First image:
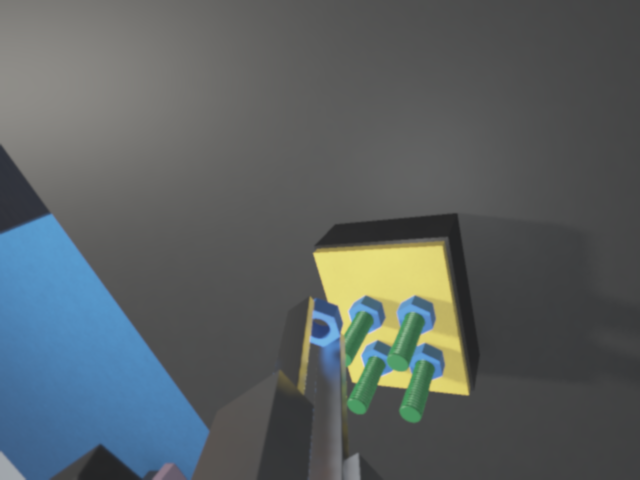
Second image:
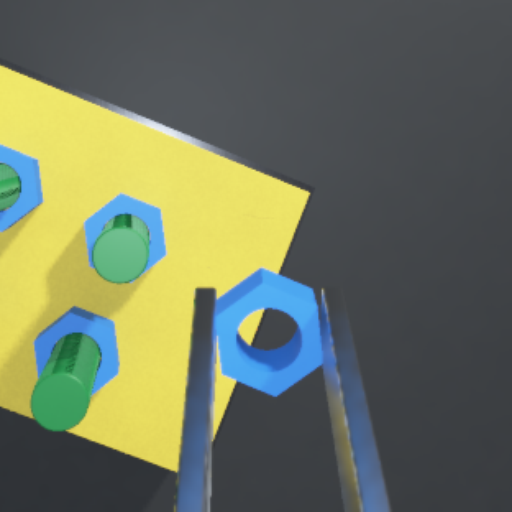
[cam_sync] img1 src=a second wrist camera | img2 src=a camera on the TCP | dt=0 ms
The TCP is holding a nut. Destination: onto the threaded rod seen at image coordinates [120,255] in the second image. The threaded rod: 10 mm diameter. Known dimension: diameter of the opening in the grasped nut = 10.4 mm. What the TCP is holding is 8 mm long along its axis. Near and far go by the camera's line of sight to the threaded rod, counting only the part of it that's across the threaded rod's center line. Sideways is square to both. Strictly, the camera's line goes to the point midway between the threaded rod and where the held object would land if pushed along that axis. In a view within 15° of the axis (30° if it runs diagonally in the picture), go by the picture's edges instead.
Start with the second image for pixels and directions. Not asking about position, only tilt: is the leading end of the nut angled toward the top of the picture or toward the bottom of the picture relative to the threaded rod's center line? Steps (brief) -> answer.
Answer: Leading end at (267, 320)
10 mm back along its center line: (269, 344)
If it were straight, that would be at (277, 333)
The difference has a component of 11.0 px toward the bottom of the picture
At about 6.61 px/mm, that's 11.0 / 6.61 = 1.7 mm
Its tail end leans asin(1.7 / 10) = 10° that way, so its leading end points toward the top of the picture
Answer: up
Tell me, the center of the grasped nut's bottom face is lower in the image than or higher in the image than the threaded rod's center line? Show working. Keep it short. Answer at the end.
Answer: Leading end at (267, 320), threaded rod at (120, 255)
Gap along the axis ≈ 4.8 mm
Pushed straight on, it lands at (263, 314)
Its miss has a component of 62.1 px toward the bottom of the picture
Scale that way ≈ 5.92 px/mm
Offset = 62.1 / 5.92 = 10.5 mm
Answer: lower
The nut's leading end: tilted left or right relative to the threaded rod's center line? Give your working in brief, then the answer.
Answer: Leading end at (267, 320)
10 mm back along its center line: (269, 344)
If it were straight, that would be at (277, 333)
The difference has a component of 7.2 px left
At about 6.42 px/mm, that's 7.2 / 6.42 = 1.1 mm
Its tail end leans asin(1.1 / 10) = 6° that way, so its leading end points right
Answer: right
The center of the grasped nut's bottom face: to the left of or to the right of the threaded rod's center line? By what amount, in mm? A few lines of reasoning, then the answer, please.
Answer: Leading end at (267, 320), threaded rod at (120, 255)
Gap along the axis ≈ 4.8 mm
Pushed straight on, it lands at (263, 314)
Its miss has a component of 143.2 px right
Scale that way ≈ 5.84 px/mm
Offset = 143.2 / 5.84 = 24.5 mm
Answer: right, 24.5 mm
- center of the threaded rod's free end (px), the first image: (341, 358)
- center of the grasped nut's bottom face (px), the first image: (322, 315)
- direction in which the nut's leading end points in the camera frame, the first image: [0.21, -0.45, 0.87]
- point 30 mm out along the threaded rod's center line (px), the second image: (112, 281)
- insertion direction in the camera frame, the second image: [-0.11, 0.06, 0.99]
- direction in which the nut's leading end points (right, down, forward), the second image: [0.00, -0.11, 0.99]
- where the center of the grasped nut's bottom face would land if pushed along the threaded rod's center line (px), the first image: (327, 309)
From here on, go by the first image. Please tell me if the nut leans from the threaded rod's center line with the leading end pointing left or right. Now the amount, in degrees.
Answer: left, 10°
